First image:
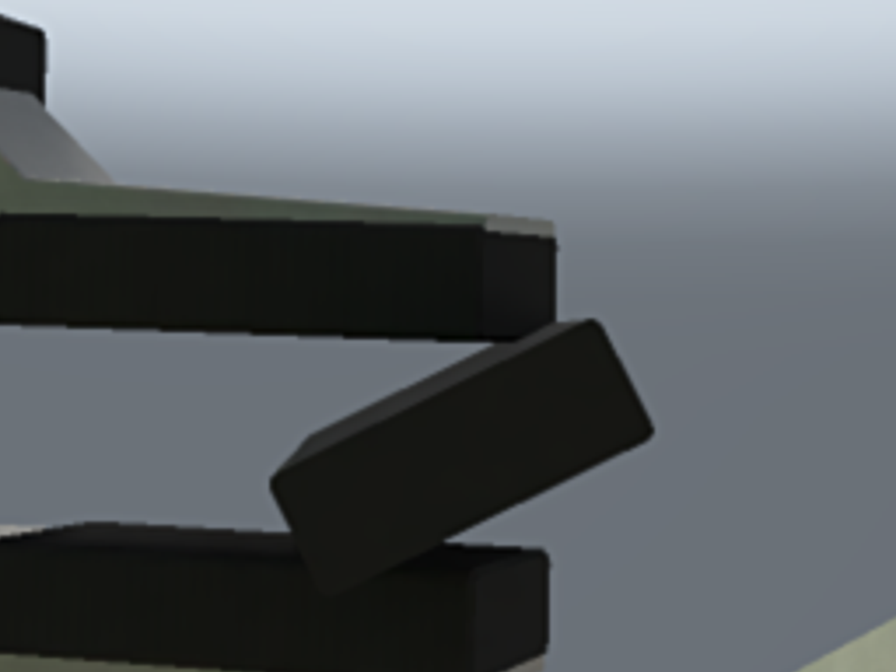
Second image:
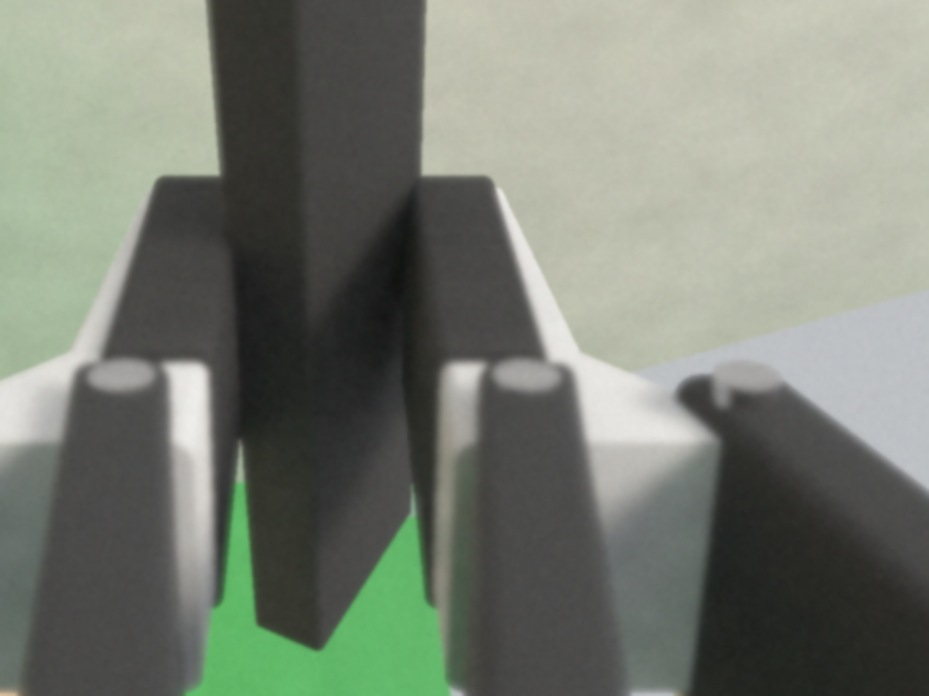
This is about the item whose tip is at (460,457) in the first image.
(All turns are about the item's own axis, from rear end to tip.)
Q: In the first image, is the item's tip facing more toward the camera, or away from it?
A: toward

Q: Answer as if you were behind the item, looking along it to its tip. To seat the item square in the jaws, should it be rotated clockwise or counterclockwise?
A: counterclockwise

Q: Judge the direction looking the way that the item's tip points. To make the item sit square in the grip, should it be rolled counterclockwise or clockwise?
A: counterclockwise

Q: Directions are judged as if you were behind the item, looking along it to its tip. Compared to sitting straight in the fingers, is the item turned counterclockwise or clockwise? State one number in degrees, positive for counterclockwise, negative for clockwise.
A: -28
